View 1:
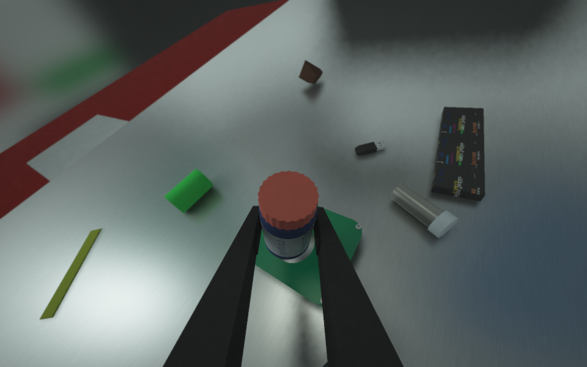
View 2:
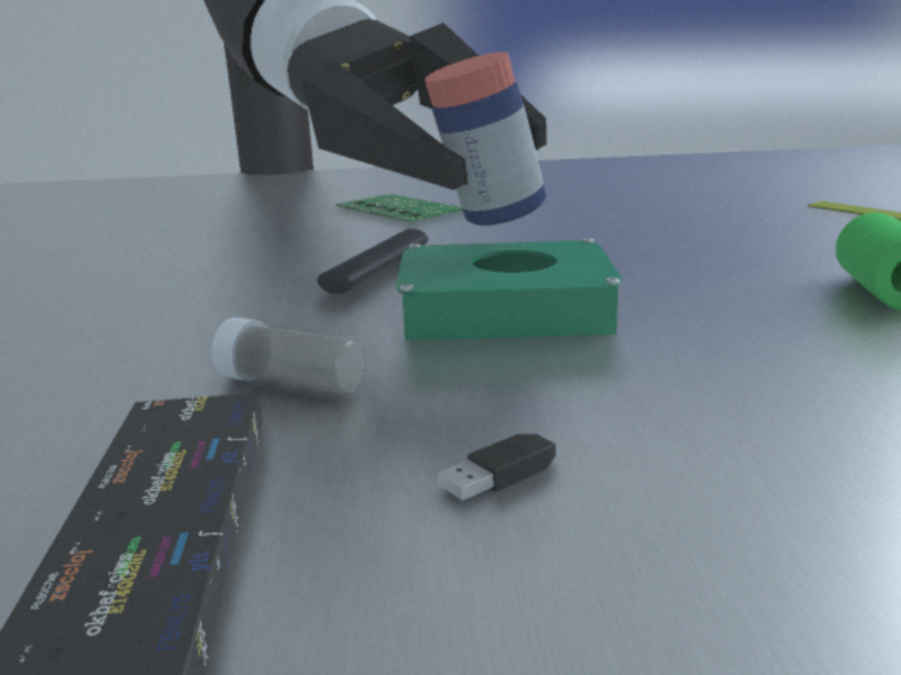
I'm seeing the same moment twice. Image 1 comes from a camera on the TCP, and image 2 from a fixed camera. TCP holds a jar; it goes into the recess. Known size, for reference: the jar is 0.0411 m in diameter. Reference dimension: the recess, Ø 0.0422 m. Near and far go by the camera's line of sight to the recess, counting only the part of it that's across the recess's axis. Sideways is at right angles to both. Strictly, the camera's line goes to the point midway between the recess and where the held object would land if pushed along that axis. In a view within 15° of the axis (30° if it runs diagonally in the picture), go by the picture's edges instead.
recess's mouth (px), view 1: (293, 241)
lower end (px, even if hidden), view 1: (287, 237)
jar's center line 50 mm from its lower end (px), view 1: (288, 209)
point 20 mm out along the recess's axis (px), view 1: (288, 233)
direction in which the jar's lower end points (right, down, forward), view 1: [-0.03, 0.59, 0.80]
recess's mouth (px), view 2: (514, 260)
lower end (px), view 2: (506, 209)
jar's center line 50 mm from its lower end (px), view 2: (478, 109)
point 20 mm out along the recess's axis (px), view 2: (513, 220)
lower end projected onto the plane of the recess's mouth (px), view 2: (506, 258)
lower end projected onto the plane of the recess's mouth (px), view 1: (294, 247)
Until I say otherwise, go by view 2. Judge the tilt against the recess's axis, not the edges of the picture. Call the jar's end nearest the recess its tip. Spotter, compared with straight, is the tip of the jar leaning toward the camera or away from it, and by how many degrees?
Away from the camera, 7°
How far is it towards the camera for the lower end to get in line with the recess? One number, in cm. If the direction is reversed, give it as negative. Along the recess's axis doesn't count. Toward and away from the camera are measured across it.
0.5
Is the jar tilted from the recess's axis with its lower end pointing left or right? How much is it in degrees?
right, 14°
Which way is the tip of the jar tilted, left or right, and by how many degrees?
Right, 14 degrees
